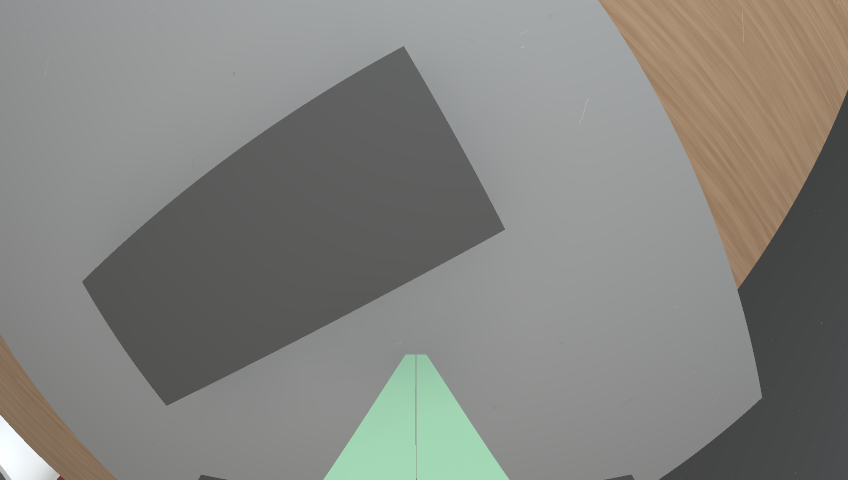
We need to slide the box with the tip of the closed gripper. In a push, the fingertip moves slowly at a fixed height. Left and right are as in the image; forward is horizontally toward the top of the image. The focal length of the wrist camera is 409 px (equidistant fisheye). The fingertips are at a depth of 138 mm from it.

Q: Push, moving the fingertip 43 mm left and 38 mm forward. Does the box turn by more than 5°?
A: No
